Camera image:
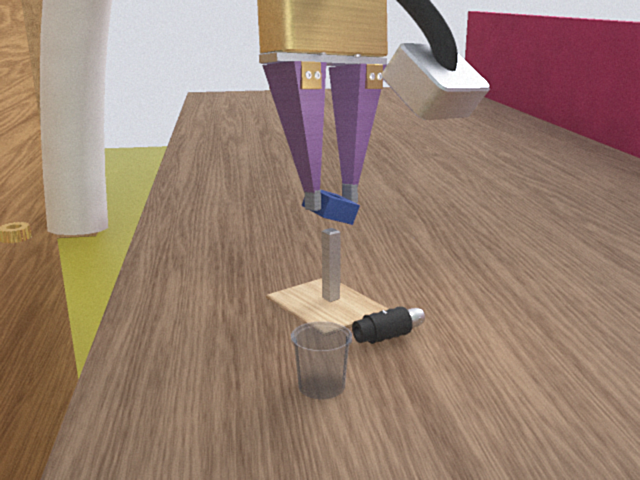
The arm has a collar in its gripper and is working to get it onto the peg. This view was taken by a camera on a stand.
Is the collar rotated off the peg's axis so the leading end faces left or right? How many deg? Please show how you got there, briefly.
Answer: Leading end at (326, 215)
10 mm back along its center line: (331, 202)
If it were straight, that would be at (326, 201)
The difference has a component of 4.8 px right
At about 1.42 px/mm, that's 4.8 / 1.42 = 3.4 mm
Its top leans asin(3.4 / 10) = 20° that way, so its leading end points left
Answer: 20° left
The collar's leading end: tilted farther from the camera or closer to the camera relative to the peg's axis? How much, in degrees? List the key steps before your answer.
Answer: If it were straight, the collar would be seen about 72° from end-on
It's seen about 83° from end-on
Its top leans 83 - 72 = 11° farther from the camera, so its leading end points closer to the camera
Answer: 11° closer
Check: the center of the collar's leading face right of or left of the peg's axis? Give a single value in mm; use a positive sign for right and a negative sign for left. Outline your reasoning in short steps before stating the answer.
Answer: Leading end at (326, 215), peg at (331, 230)
Gap along the axis ≈ 9.8 mm
Pushed straight on, it lands at (326, 228)
Its miss has a component of 4.1 px left
Scale that way ≈ 1.41 px/mm
Offset = 4.1 / 1.41 = 2.9 mm
Answer: -2.9
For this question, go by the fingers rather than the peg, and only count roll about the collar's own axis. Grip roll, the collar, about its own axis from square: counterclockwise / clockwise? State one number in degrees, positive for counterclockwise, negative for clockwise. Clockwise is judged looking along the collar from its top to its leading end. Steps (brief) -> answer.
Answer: Across its leading end, its midline runs from (311, 211) to (341, 219)
Square in the fingers, that would run from (313, 212) to (339, 217)
So it's rolled about 11° clockwise
Answer: -11
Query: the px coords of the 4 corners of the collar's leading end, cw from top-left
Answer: (300, 205), (330, 213), (353, 225), (322, 217)
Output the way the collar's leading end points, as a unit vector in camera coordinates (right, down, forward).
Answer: [-0.34, 0.93, 0.15]
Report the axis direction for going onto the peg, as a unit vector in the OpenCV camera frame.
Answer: [0.01, 0.94, 0.34]
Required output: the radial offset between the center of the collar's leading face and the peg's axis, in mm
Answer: 4.5
